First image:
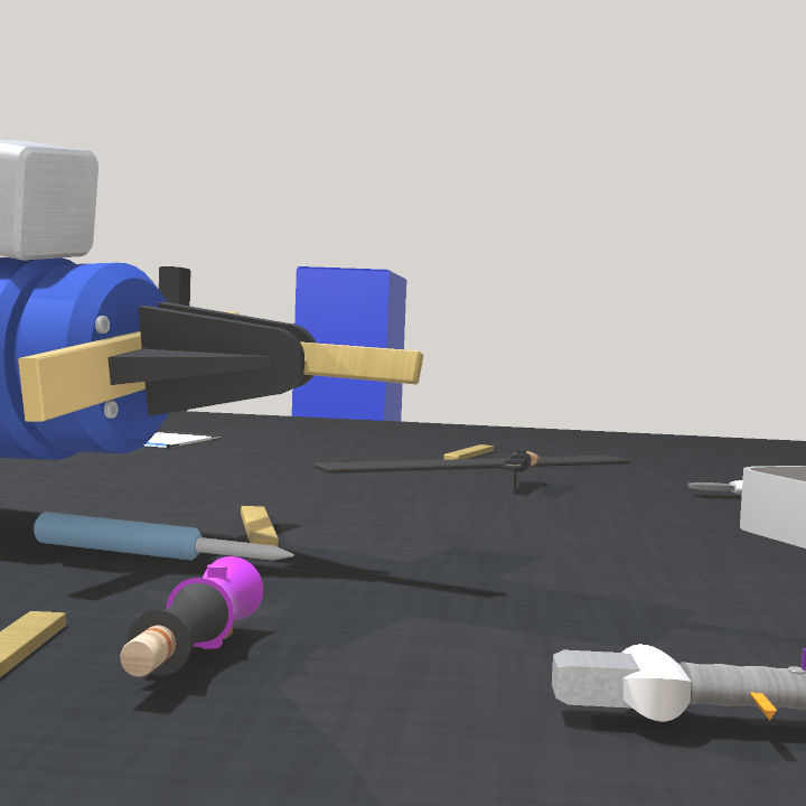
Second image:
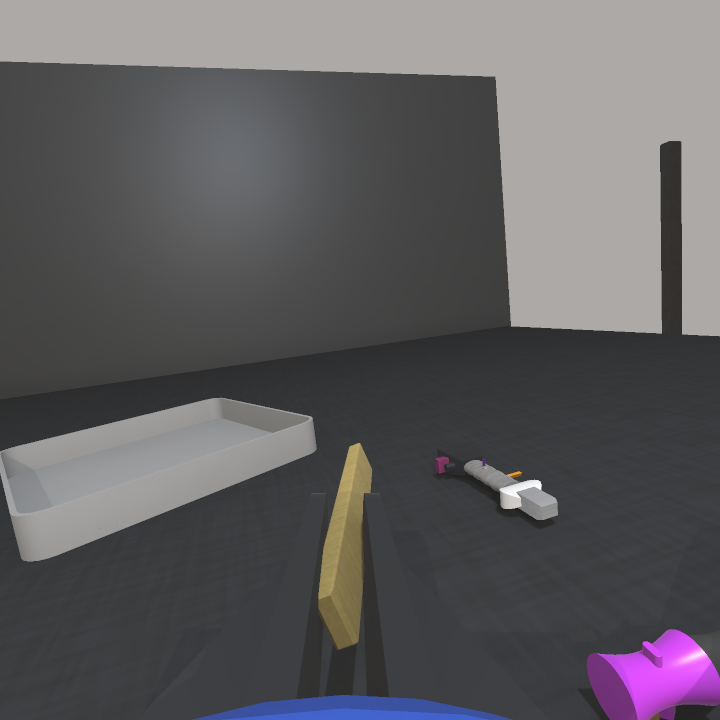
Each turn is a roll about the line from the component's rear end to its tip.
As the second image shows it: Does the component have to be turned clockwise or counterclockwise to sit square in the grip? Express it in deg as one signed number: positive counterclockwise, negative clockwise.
-25
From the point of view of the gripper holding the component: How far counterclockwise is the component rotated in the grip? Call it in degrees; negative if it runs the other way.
+25
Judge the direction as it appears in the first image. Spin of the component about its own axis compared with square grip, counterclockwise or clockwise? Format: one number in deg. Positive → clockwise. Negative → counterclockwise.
+25
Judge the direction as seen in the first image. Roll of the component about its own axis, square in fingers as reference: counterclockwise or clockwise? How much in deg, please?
Clockwise, 25°
